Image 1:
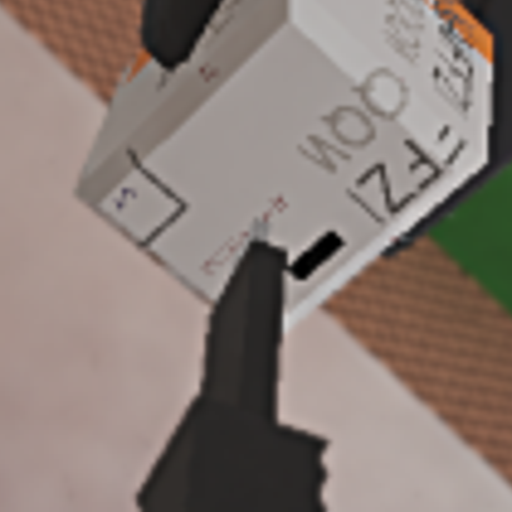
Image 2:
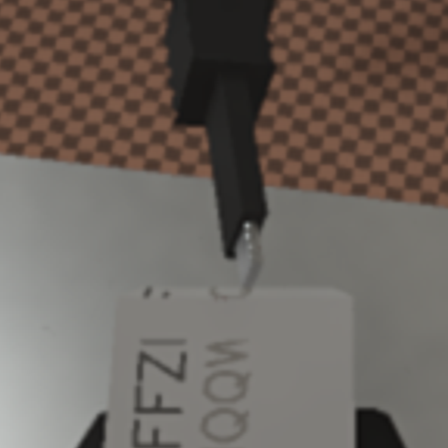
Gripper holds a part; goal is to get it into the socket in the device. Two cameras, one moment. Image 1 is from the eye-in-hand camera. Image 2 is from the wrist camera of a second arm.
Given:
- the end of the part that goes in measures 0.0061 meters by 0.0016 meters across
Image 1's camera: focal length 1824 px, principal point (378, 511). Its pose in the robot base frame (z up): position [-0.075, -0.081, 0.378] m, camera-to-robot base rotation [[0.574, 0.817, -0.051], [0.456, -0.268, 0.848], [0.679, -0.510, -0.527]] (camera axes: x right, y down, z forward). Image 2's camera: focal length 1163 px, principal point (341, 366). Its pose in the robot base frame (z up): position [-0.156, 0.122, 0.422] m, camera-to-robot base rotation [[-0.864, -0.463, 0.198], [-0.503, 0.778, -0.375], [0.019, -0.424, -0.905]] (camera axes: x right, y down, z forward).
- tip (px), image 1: (250, 241)
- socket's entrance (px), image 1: (315, 256)
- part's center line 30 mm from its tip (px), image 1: (230, 475)
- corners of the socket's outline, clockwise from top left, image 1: (284, 269), (331, 228), (347, 242), (300, 283)
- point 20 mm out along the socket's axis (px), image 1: (294, 367)
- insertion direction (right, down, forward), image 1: [0.07, -0.62, 0.78]
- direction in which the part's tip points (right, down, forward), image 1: [0.01, -0.75, 0.67]
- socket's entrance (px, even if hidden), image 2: (184, 346)
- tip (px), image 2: (252, 276)
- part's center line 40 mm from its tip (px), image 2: (215, 37)
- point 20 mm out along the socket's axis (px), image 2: (191, 205)
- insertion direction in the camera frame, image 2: [0.00, 0.92, -0.38]
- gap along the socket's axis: 9.1 mm
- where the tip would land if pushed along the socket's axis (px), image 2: (249, 342)
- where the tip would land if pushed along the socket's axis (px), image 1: (262, 194)
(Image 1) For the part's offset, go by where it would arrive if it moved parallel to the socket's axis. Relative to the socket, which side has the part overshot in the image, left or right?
Left
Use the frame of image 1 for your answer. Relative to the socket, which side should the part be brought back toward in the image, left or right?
Right
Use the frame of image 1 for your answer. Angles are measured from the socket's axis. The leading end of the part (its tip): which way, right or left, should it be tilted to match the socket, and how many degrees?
Right, 6°
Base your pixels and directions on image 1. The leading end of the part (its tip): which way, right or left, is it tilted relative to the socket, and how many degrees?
Left, 6°
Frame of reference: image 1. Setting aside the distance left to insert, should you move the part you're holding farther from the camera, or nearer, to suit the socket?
Farther
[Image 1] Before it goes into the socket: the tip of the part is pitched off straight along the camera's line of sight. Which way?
Toward the lens
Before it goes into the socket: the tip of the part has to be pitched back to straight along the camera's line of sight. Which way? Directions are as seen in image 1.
Away from the lens
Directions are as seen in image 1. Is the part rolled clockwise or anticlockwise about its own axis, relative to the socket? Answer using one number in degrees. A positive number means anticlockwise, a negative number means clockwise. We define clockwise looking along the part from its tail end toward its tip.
18
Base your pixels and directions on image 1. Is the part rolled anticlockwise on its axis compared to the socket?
yes
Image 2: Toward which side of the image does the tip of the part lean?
Right
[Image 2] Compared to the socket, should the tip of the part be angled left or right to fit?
Left.
